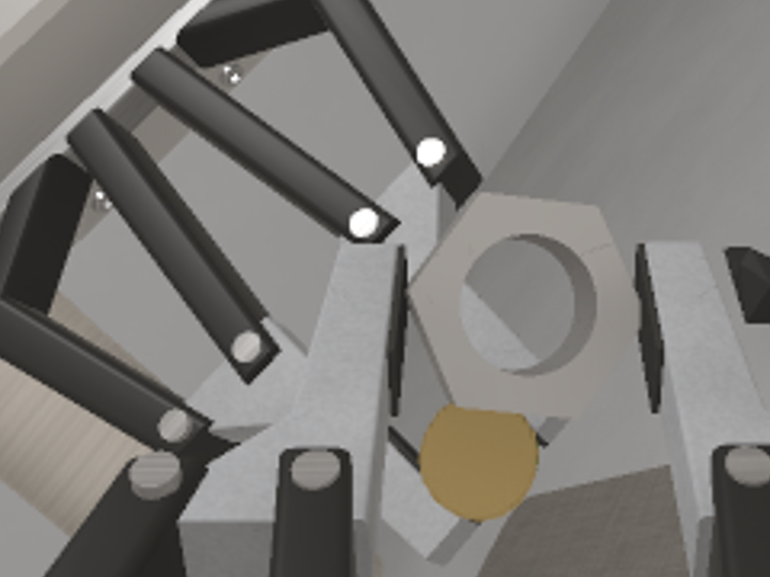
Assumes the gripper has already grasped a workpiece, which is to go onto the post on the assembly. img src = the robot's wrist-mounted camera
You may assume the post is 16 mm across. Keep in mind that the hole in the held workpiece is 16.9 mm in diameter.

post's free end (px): (478, 456)
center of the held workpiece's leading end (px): (512, 303)
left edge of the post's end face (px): (423, 456)
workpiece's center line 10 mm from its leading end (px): (524, 304)
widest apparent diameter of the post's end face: 117 px
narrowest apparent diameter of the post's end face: 110 px
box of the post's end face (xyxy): [423, 398, 534, 516]
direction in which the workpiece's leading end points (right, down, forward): [-0.15, 0.20, 0.97]
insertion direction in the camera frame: [0.00, 0.31, 0.95]
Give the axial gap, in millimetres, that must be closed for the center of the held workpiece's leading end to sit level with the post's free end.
Can't tell exactly from nearly end-on: probably 0 to 16 mm. A side view would help.
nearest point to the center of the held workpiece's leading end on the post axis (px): (478, 457)
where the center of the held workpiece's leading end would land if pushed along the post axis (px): (512, 306)
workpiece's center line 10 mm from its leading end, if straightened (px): (512, 295)
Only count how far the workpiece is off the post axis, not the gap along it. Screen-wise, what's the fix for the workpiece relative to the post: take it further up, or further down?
Take it further down on the screen.
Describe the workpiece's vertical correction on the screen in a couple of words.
Move it down
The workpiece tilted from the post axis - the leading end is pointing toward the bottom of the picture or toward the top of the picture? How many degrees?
up, 6 degrees
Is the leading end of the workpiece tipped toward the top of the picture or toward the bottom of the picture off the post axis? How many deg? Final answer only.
up, 6 degrees
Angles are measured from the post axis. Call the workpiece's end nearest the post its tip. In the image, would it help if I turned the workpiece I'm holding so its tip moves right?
Yes
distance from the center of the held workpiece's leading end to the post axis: 19.7 mm
